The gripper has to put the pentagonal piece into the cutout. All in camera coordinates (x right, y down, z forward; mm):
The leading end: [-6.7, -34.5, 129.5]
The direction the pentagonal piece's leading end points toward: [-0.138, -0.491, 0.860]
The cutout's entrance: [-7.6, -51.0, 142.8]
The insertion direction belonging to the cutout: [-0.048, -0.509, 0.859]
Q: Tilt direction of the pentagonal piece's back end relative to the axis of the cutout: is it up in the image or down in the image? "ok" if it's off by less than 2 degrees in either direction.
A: ok

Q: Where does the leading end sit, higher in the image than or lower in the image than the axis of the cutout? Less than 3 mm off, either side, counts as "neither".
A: lower

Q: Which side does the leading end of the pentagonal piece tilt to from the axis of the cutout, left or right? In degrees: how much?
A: 5 degrees left
